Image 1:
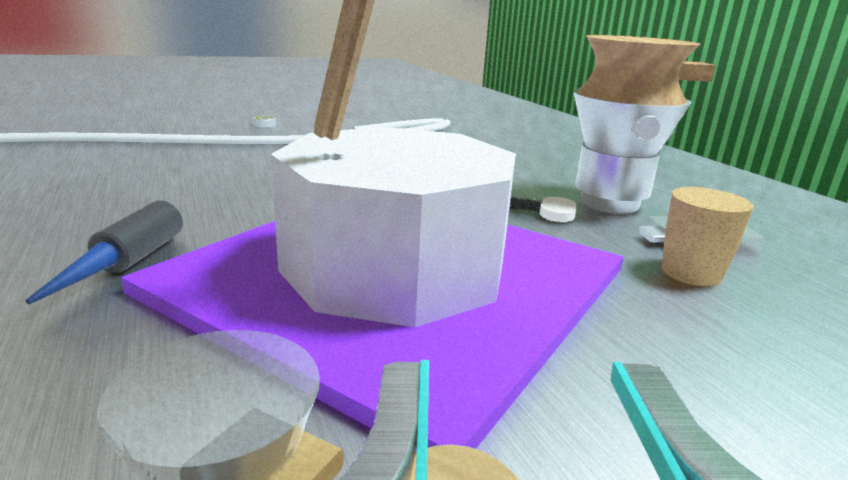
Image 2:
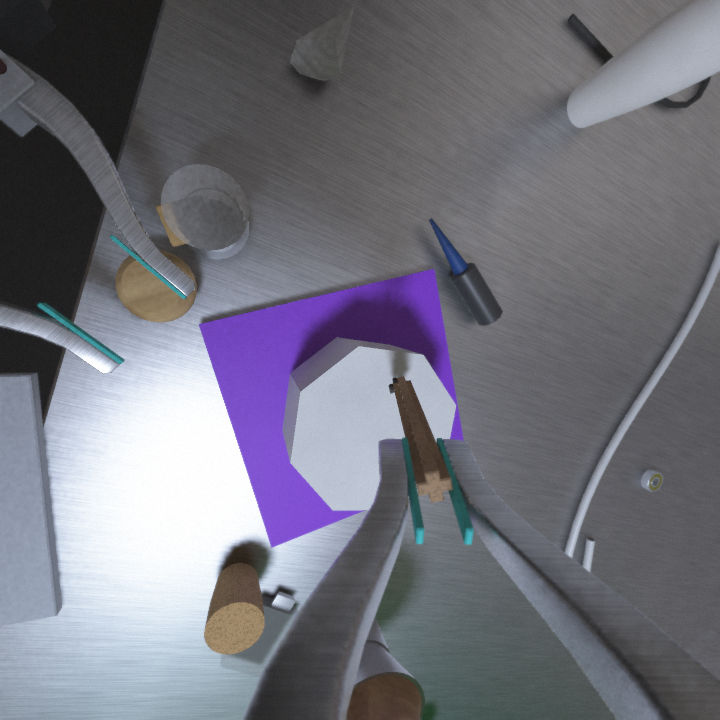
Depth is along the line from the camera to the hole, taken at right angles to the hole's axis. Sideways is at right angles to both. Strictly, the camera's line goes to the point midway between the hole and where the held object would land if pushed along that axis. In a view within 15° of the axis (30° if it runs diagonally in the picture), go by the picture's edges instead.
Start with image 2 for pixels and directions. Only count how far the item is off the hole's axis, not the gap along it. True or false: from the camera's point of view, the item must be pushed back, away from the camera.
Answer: True
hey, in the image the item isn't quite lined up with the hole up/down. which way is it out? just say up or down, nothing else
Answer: up
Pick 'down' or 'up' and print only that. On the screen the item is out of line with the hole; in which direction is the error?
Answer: up
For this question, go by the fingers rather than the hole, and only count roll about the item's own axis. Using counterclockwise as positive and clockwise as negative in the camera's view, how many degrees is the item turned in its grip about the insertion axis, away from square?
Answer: +13°
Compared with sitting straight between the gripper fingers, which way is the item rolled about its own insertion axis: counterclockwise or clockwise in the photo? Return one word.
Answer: counterclockwise
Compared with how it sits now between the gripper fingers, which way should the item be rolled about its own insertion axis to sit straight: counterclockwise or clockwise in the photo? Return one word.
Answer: clockwise
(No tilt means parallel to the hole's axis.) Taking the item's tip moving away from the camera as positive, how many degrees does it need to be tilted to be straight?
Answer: -13°
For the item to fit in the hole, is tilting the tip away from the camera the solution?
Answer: No
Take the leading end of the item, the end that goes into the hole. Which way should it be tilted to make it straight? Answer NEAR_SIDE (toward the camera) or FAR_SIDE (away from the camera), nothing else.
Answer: NEAR_SIDE
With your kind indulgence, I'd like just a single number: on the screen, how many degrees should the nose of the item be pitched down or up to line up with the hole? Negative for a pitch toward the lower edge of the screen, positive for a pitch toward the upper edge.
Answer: -13°
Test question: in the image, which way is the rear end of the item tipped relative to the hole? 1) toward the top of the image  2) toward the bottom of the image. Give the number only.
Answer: 2
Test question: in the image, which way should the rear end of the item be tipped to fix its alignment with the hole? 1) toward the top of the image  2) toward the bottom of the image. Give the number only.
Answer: 1
